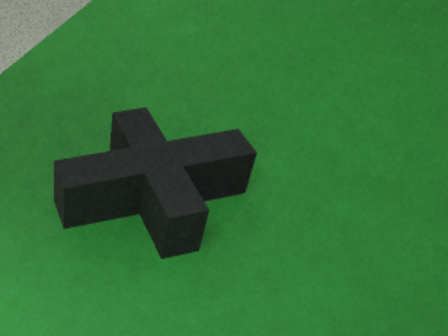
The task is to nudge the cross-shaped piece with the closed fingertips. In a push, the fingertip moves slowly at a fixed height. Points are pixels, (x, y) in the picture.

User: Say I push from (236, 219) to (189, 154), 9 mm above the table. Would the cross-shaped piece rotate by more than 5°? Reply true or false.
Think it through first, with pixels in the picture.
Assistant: In the picture, it goes mostly up.
The center of mass is at (153, 177). Projected to the push's height, it's at (151, 187).
The push's line passes right of the center of mass.
Pushing up, right of the center of mass, turns it counterclockwise.
Answer: true
